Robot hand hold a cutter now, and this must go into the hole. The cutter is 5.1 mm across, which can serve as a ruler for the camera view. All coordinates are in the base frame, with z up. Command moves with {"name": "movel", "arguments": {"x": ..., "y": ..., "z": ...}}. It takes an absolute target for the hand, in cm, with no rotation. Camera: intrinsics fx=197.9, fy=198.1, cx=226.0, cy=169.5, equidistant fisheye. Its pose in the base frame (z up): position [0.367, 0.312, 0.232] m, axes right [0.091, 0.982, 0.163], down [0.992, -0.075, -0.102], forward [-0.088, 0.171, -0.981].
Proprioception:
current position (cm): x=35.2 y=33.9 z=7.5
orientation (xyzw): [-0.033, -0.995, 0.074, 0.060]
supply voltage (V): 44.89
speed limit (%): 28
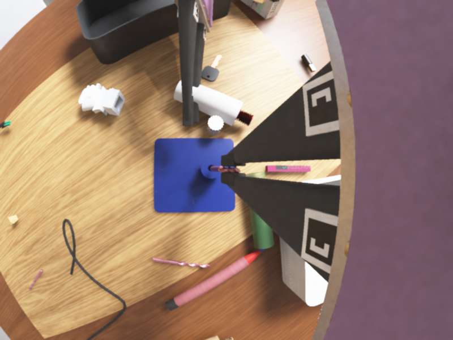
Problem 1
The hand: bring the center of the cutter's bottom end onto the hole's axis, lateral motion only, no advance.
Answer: {"name": "movel", "arguments": {"x": 35.1, "y": 33.8, "z": 7.5}}

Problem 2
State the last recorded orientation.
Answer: [-0.033, -0.995, 0.074, 0.060]

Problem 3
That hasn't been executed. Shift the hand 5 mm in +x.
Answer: {"name": "movel", "arguments": {"x": 35.7, "y": 33.9, "z": 7.5}}
